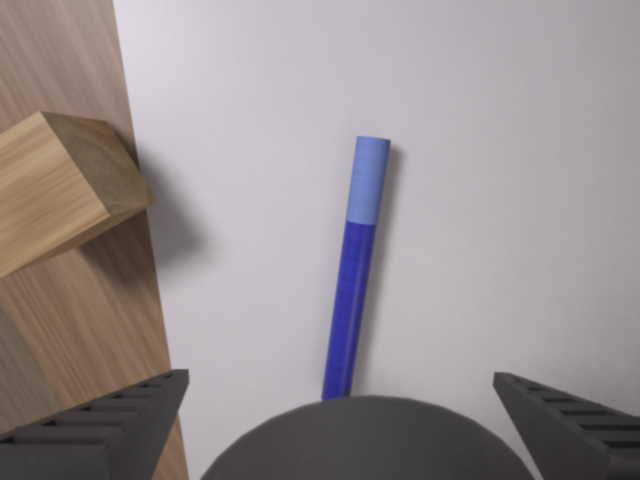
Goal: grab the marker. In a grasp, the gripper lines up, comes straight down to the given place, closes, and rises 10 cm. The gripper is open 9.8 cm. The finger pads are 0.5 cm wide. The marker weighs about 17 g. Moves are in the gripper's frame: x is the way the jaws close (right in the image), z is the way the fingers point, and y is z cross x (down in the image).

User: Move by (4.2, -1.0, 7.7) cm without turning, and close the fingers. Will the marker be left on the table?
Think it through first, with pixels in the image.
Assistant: Open fingertips: (319, 273) and (509, 276)
Their height above the table: 0.8 cm
Way in: clear.
The fingers overlap it by 0.8 cm from their tips.
Width at the pads: 1.6 cm
Once gripped, the pads press on it head-on.
Weight: about 17 g
Center of mass: (353, 277), 0.2 cm horizontally from the middle of where it's gripped
The pads can hold that.
Answer: No.

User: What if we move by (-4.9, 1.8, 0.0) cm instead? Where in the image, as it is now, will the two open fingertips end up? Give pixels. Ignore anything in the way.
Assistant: (41, 423) and (339, 425)

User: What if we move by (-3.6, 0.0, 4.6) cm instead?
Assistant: (140, 314) and (364, 317)
